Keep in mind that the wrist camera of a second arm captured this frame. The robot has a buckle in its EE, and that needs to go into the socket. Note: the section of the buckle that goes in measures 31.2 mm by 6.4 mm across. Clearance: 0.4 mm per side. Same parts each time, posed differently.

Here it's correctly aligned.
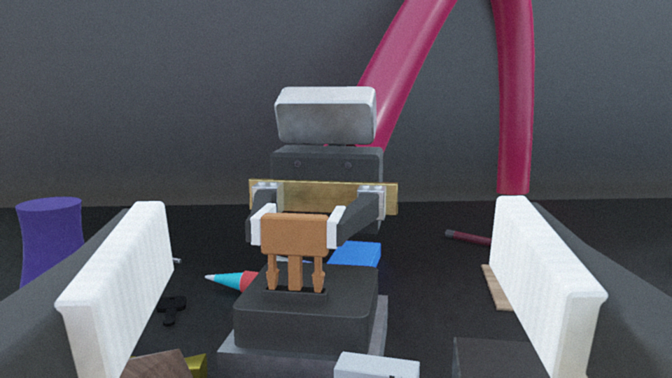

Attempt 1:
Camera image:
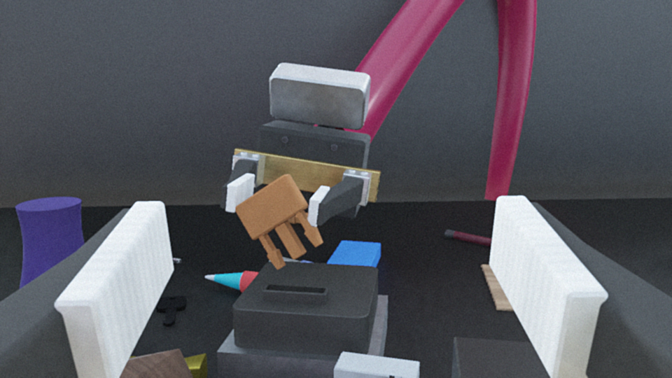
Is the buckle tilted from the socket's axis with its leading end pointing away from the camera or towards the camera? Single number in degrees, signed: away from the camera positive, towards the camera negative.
-19
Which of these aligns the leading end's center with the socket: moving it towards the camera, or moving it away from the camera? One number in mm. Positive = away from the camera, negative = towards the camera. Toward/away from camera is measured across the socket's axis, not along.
0
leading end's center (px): [300, 256]
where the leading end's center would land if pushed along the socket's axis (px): [300, 288]
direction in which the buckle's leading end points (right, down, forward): [0.52, 0.85, -0.06]

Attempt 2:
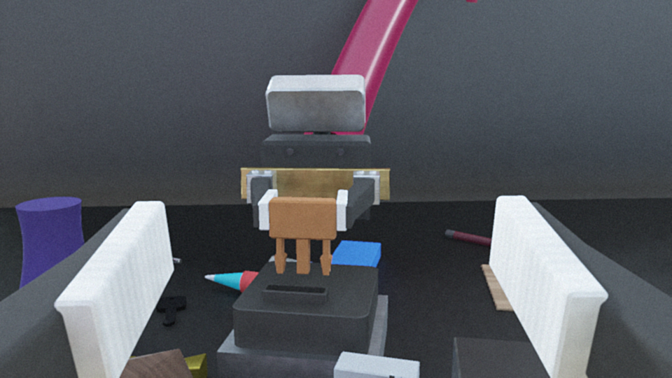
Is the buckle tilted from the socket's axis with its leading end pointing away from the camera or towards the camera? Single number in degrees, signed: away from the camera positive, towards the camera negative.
0
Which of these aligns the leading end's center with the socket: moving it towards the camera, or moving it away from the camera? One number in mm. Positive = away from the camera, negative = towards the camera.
-4
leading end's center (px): [303, 272]
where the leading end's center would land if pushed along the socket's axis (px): [303, 285]
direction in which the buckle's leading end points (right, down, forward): [0.00, 0.98, 0.22]

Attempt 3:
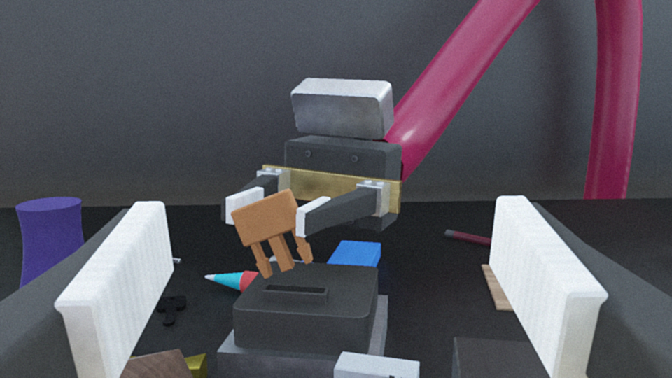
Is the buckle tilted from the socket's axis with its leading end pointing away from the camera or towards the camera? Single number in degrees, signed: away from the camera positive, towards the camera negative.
-9
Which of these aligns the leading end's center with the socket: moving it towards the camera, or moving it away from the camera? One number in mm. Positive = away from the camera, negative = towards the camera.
-6
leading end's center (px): [288, 268]
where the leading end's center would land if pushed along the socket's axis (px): [289, 284]
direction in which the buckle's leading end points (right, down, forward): [0.38, 0.92, 0.08]

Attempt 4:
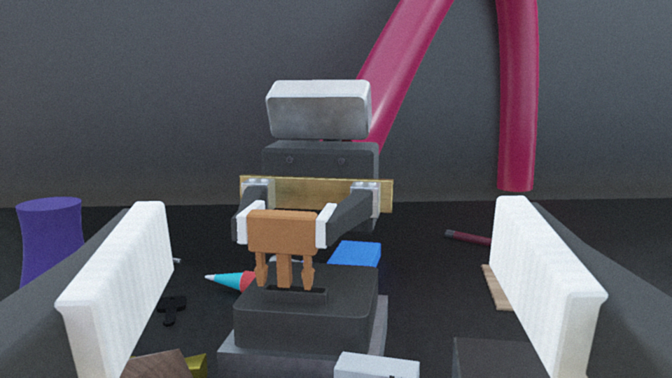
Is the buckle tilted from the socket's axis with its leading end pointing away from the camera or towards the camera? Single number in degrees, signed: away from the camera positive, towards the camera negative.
+7
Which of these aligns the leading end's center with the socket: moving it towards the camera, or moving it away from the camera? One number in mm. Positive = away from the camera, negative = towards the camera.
+6
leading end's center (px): [285, 284]
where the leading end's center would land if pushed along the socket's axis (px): [285, 293]
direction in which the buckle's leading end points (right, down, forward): [0.01, 0.94, 0.34]

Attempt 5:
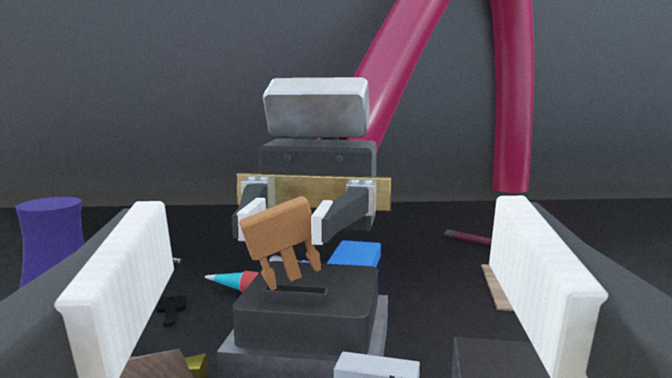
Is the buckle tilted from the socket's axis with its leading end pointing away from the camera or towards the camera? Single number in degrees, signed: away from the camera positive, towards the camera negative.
+12
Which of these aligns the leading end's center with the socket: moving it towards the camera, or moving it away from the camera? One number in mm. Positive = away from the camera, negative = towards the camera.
+5
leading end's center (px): [294, 277]
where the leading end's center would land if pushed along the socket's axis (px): [295, 292]
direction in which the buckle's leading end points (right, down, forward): [0.23, 0.88, 0.42]

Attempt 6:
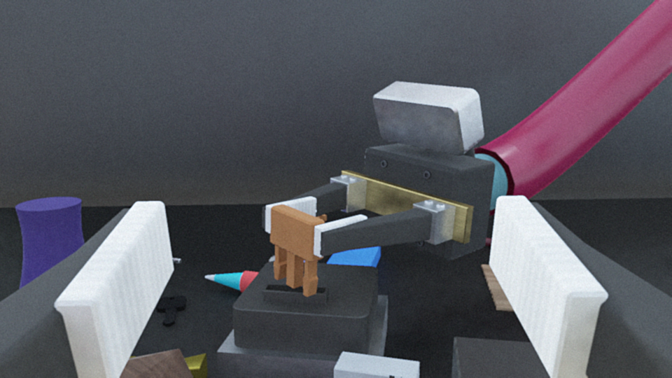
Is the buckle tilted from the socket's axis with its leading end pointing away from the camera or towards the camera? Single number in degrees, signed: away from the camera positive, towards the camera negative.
+3
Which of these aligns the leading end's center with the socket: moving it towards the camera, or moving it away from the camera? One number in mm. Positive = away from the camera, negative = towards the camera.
+2
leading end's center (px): [294, 285]
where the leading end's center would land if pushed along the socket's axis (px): [294, 290]
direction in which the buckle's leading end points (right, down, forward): [-0.05, 0.96, 0.27]

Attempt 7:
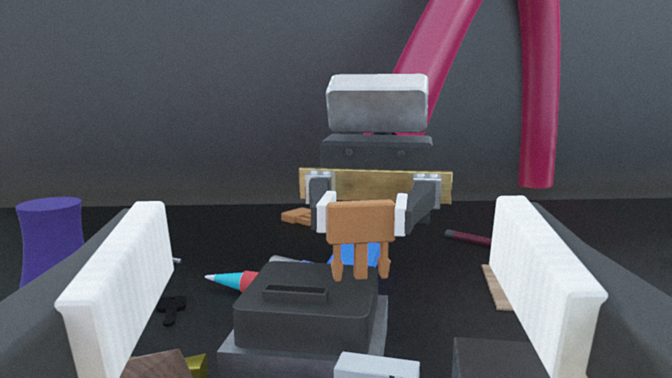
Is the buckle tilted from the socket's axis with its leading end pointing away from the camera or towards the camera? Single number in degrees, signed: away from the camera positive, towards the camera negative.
0
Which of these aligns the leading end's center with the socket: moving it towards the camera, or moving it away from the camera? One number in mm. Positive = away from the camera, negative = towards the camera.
+4
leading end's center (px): [360, 277]
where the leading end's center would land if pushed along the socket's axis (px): [360, 291]
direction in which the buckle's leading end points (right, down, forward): [0.00, 0.98, 0.21]
